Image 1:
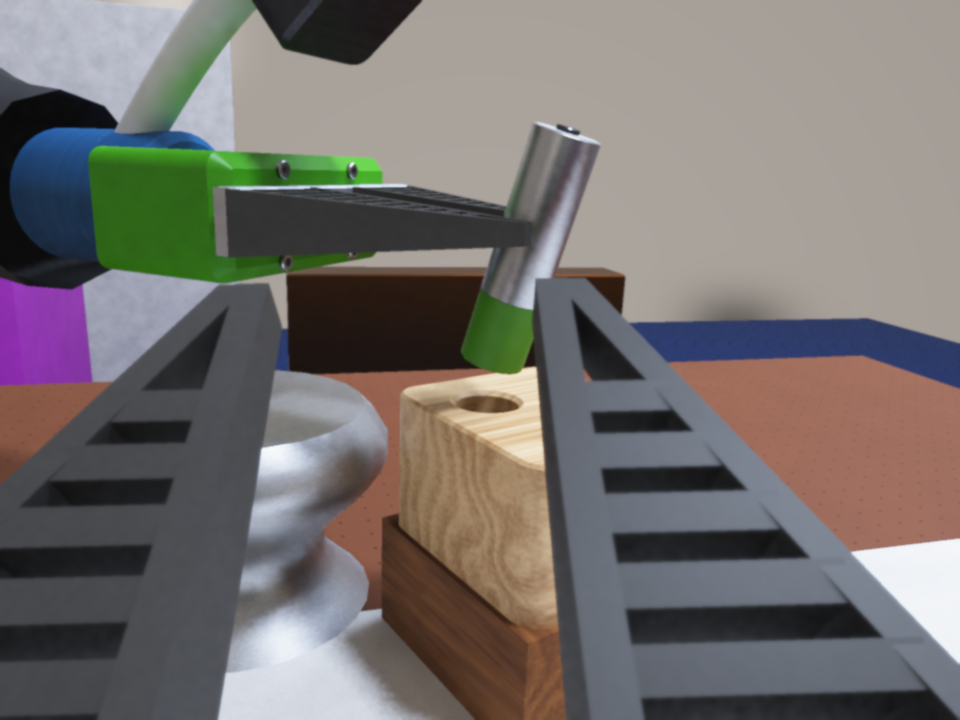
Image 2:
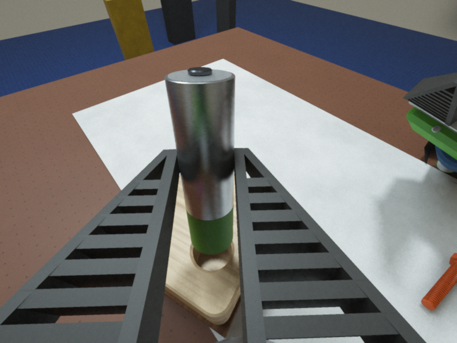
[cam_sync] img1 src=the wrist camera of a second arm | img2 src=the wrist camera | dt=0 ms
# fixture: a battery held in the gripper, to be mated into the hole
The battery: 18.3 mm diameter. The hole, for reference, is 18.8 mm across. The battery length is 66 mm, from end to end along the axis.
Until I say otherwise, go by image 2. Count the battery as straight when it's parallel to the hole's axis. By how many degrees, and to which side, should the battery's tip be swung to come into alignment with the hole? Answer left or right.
3 degrees, right
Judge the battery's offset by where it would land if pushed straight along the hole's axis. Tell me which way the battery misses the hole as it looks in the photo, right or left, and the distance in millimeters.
Right, 0.9 millimeters
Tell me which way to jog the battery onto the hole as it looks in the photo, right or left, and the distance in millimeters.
Left, 0.9 millimeters
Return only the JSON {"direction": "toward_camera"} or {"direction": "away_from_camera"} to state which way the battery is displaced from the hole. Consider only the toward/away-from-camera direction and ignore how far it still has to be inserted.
{"direction": "away_from_camera"}
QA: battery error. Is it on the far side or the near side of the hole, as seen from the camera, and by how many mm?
Far side, 1.0 mm
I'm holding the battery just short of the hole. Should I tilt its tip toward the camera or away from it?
Away from the camera.
